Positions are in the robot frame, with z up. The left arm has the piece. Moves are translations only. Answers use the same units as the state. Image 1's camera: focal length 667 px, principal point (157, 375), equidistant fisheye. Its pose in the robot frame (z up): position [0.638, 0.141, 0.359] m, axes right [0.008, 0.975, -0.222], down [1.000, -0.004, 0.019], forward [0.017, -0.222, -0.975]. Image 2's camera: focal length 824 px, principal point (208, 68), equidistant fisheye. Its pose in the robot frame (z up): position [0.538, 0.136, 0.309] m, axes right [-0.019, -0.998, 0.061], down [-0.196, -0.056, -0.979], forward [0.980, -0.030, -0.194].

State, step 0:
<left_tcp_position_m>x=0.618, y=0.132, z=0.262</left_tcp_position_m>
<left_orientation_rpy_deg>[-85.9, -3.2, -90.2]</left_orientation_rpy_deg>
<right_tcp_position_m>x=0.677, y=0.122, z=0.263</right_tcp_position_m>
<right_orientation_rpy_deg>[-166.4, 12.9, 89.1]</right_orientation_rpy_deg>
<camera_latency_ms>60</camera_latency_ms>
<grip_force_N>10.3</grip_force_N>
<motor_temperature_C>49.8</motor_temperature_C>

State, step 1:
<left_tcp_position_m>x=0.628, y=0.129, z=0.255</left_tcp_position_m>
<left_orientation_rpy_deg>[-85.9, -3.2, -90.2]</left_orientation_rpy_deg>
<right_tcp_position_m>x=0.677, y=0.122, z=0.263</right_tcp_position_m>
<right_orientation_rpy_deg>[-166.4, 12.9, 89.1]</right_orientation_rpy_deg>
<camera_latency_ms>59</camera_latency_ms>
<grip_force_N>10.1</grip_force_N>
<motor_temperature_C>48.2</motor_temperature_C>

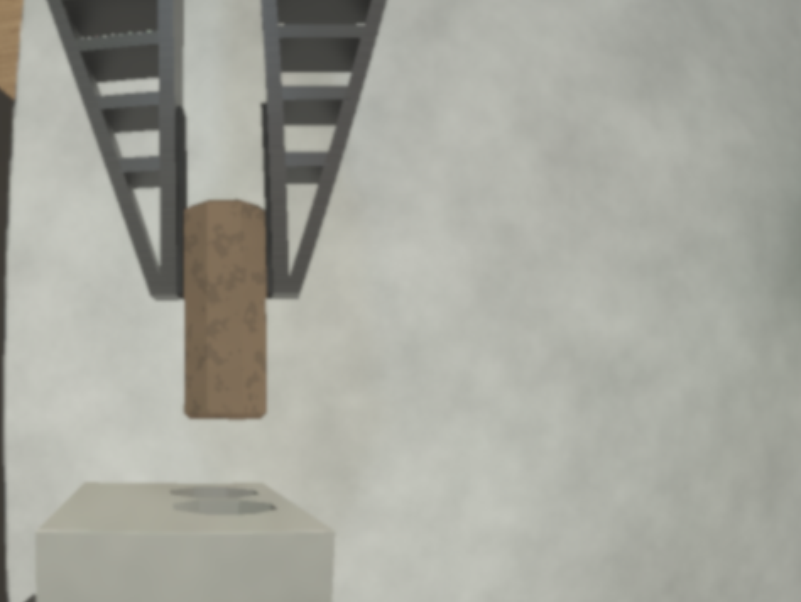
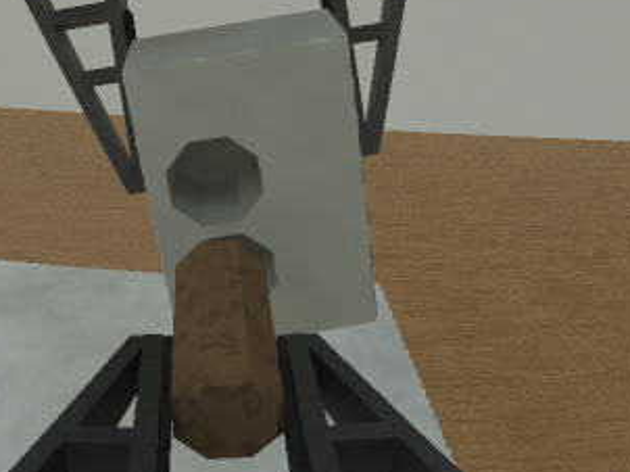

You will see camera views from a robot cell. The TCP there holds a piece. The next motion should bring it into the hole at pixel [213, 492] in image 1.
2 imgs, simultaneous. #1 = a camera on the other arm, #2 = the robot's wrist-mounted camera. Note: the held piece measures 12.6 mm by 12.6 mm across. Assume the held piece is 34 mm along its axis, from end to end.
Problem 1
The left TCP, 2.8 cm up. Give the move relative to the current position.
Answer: x=0.000, y=0.000, z=0.028
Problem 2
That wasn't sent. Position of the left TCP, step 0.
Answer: x=0.618, y=0.132, z=0.262
